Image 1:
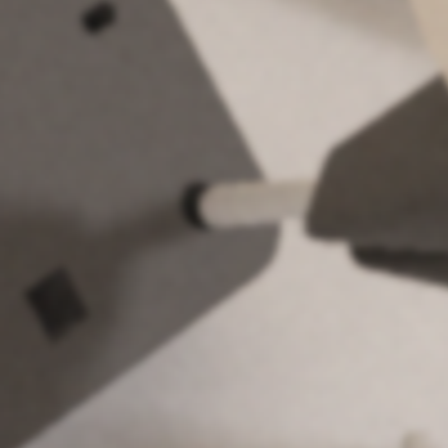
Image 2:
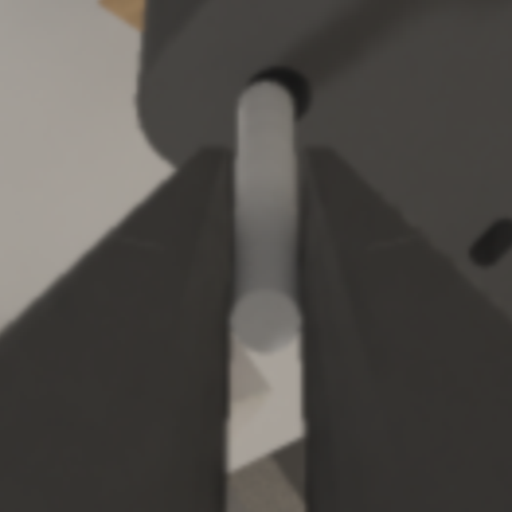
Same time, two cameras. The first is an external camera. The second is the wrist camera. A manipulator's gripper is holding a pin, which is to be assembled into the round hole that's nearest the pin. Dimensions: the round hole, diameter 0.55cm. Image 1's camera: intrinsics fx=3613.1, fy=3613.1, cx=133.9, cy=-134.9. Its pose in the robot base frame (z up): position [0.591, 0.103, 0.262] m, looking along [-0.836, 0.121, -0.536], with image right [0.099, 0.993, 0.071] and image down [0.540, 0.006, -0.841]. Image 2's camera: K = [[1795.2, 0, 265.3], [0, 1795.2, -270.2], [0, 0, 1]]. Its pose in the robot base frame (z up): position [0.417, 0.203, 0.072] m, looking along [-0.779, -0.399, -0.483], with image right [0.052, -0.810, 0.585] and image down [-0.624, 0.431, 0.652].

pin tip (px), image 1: [217, 206]
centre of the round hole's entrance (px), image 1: [200, 206]
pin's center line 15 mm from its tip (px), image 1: [302, 197]
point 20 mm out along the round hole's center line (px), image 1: [319, 163]
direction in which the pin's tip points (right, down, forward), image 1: [-0.57, 0.14, 0.81]
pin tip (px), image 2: [265, 107]
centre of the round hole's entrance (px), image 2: [278, 96]
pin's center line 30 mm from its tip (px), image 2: [265, 289]
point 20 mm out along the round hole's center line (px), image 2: [285, 247]
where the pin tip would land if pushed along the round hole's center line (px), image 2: [265, 96]
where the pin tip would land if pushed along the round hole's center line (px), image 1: [207, 210]

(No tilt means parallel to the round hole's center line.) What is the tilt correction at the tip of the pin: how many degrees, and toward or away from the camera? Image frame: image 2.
10° toward the camera

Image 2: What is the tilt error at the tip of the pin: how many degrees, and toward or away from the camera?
10° away from the camera

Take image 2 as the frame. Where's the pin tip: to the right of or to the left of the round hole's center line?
left

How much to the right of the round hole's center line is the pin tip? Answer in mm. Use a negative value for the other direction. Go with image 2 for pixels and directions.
-1.1

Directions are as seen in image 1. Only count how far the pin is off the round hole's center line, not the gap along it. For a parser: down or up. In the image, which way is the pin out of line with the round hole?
down
